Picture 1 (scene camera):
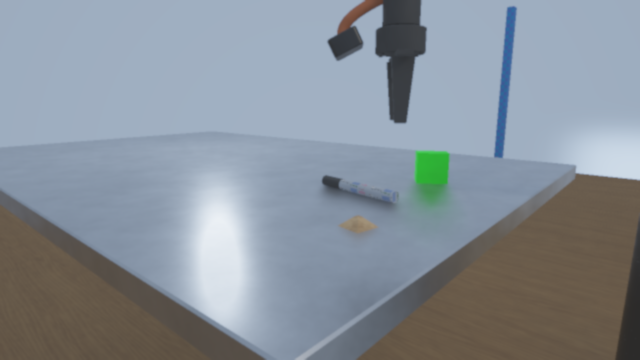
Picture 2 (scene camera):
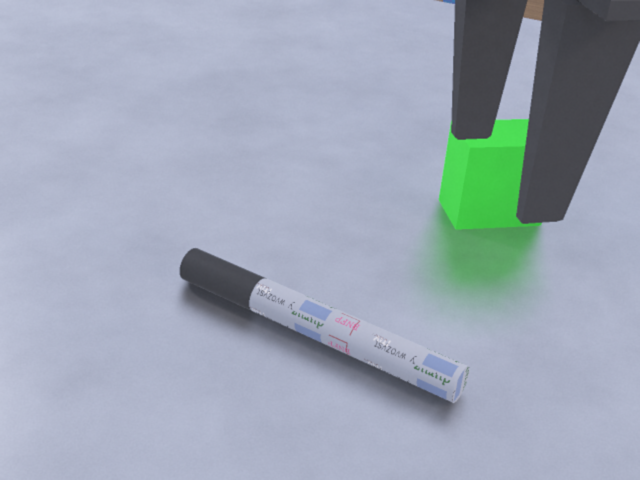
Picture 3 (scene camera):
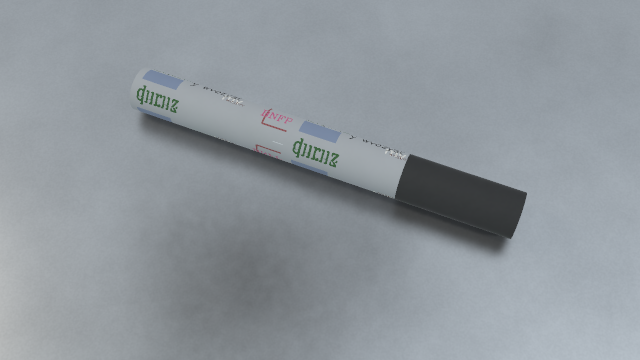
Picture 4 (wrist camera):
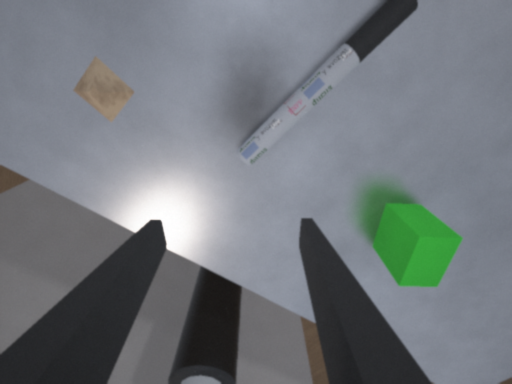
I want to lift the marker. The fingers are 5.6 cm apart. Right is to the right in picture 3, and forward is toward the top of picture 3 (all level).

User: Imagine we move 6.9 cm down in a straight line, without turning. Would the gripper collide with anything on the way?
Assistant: No.
